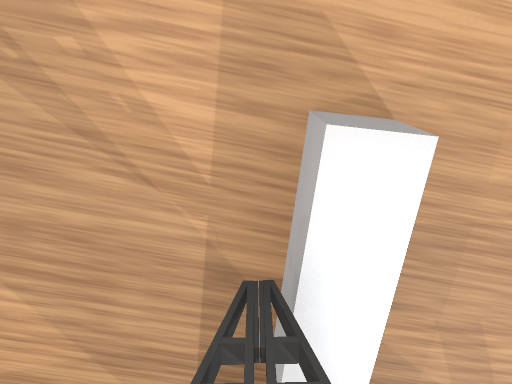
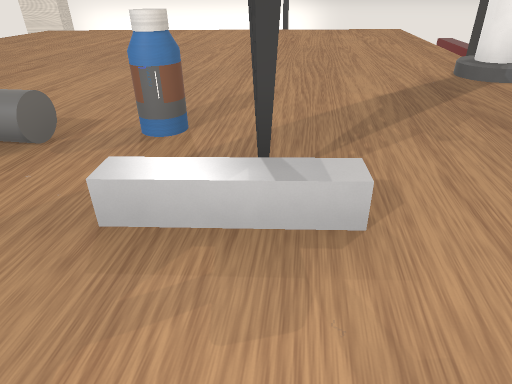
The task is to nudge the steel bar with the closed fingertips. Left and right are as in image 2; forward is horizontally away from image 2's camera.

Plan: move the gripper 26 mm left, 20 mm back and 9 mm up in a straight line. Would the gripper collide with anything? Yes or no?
Yes
